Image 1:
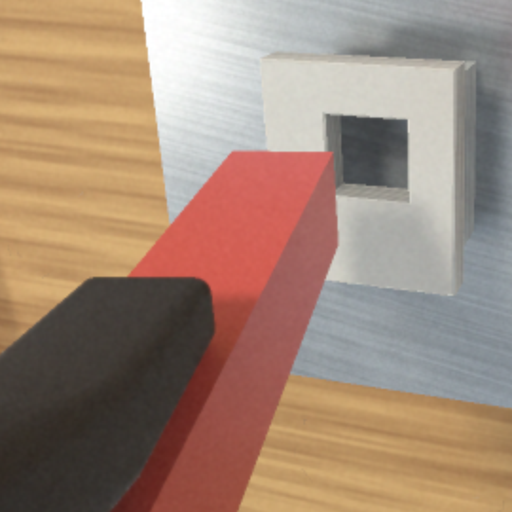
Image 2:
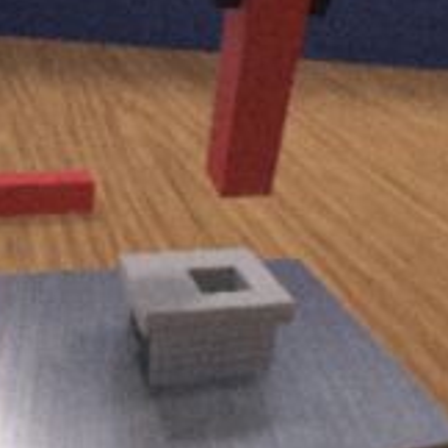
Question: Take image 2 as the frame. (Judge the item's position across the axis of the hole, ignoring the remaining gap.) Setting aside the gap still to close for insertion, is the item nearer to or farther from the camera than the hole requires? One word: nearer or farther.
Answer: farther

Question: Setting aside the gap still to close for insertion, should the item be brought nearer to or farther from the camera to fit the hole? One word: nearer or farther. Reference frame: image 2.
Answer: nearer

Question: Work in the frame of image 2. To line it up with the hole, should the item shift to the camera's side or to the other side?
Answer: the camera's side

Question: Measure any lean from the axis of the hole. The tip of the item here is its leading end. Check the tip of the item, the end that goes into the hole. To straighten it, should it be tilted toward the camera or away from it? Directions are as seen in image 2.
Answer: Toward the camera

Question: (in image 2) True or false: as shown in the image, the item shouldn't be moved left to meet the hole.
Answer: False

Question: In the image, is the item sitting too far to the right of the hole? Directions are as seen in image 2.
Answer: Yes

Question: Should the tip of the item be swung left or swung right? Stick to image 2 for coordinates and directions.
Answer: It should be swung right.
